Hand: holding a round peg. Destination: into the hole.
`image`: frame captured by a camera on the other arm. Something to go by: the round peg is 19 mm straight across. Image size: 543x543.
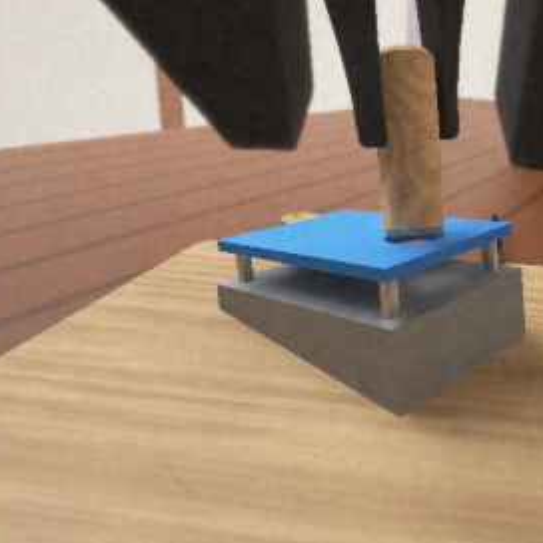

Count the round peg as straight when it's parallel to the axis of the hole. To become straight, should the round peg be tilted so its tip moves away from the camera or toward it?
It should be tilted so its tip moves away from the camera.
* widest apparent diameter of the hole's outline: 63 px
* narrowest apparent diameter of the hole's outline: 13 px
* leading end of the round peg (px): (414, 234)
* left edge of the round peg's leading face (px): (389, 236)
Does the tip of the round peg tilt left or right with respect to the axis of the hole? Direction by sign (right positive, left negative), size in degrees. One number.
-2
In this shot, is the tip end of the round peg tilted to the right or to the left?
It's tilted to the left.
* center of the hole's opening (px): (415, 236)
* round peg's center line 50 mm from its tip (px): (403, 69)
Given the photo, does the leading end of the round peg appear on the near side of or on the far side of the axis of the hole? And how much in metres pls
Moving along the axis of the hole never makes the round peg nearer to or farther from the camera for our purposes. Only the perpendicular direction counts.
Hard to tell from this view: somewhere between 0.0080 m to the near side and 0.0040 m to the far side. A closer look or another angle would help.
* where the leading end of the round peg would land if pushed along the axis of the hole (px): (415, 239)
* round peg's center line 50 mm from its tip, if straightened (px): (398, 64)
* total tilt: 10°
